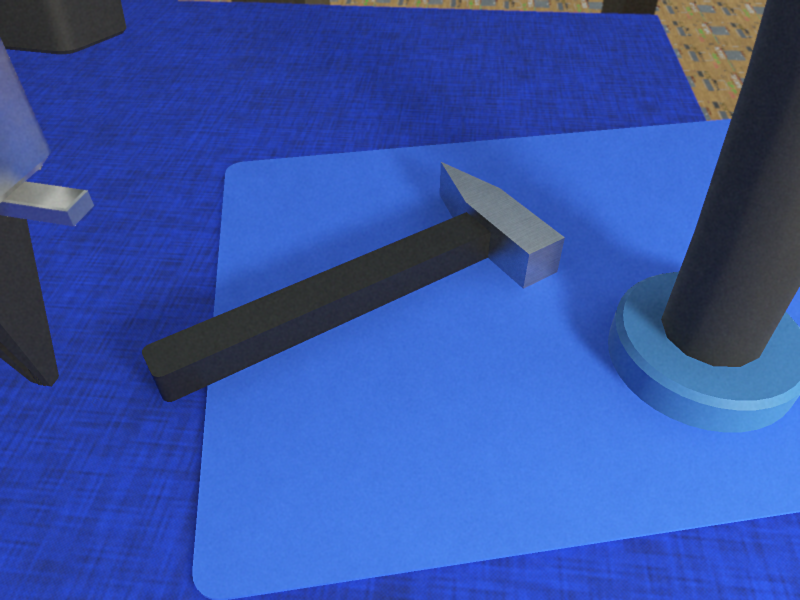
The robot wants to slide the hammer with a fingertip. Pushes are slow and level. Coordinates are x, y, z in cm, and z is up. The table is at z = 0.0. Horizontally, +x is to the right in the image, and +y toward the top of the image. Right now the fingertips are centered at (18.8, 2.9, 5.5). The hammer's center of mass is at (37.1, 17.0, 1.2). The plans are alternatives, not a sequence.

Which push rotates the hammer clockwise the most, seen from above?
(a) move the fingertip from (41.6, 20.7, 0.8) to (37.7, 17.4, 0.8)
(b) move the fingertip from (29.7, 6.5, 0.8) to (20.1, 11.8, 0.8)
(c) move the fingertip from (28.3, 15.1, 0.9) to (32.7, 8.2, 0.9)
(b)

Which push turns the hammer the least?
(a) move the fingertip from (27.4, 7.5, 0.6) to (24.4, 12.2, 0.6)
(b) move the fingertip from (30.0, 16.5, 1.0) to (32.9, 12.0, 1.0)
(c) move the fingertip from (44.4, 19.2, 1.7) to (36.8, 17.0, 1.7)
(c)

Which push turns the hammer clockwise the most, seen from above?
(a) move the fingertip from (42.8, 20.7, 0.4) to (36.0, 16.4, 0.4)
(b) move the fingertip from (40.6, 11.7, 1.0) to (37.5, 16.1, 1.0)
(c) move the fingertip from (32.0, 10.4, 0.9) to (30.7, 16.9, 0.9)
(c)

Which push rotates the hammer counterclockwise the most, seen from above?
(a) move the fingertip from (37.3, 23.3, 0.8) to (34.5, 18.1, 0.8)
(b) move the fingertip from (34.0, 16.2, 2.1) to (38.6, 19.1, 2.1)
(a)
